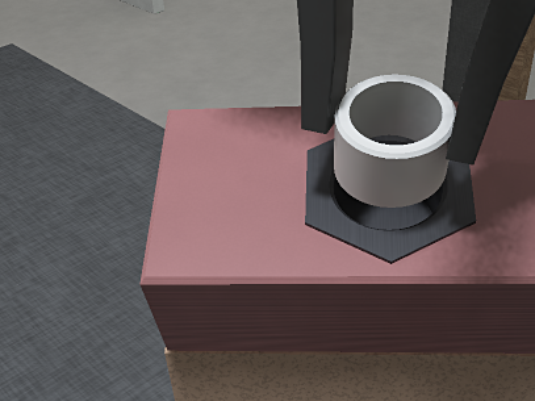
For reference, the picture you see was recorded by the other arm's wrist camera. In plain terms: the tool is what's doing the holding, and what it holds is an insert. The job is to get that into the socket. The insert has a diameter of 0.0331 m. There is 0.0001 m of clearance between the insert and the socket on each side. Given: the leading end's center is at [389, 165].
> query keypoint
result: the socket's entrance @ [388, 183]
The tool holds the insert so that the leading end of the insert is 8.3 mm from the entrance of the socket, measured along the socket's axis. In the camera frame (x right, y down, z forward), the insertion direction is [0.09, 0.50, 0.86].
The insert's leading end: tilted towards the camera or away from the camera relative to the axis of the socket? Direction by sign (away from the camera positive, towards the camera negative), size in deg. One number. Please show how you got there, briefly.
If it were straight, the insert would be seen about 42° from end-on
It's seen about 44° from end-on
Its rear end leans 44 - 42 = 2° away from the camera, so its leading end points towards the camera
Answer: -2
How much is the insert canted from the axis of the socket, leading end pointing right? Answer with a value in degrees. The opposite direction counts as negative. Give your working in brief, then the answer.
Leading end at [389, 165]
20 mm back along its center line: [395, 113]
If it were straight, that would be at [394, 115]
The difference has a component of 0.6 px right
At about 3.7 px/mm, that's 0.6 / 3.7 = 0.2 mm
Its rear end leans asin(0.2 / 20) = 1° that way, so its leading end points left
Answer: -1
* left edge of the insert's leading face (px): [334, 161]
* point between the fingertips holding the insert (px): [391, 133]
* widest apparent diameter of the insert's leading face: 112 px
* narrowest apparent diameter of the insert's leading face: 81 px
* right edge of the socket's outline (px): [443, 187]
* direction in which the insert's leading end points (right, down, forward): [0.08, 0.53, 0.84]
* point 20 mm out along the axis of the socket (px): [392, 136]
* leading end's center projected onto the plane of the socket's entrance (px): [387, 183]
